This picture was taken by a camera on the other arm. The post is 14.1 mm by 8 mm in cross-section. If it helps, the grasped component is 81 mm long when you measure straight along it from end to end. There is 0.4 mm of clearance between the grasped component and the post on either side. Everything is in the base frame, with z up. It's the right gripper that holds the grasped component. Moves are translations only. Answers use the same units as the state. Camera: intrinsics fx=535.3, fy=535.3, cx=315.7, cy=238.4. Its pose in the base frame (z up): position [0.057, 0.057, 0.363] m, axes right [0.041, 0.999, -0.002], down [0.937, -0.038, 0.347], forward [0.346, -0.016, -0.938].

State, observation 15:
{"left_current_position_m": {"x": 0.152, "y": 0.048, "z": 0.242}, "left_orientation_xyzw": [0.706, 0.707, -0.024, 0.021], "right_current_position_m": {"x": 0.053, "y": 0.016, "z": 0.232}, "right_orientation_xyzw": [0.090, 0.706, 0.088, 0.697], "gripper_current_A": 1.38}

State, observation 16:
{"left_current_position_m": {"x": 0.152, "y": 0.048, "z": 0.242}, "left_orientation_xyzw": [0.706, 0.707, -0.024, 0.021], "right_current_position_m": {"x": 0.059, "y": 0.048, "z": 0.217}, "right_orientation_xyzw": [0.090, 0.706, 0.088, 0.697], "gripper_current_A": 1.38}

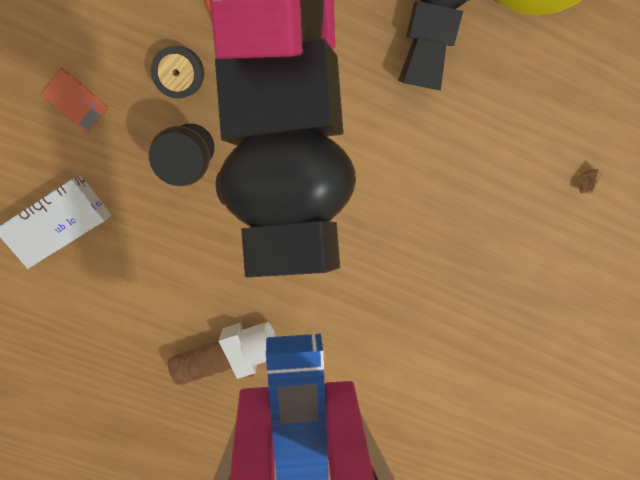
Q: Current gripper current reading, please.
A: 1.38 A
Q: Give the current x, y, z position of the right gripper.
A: {"x": 0.059, "y": 0.048, "z": 0.217}
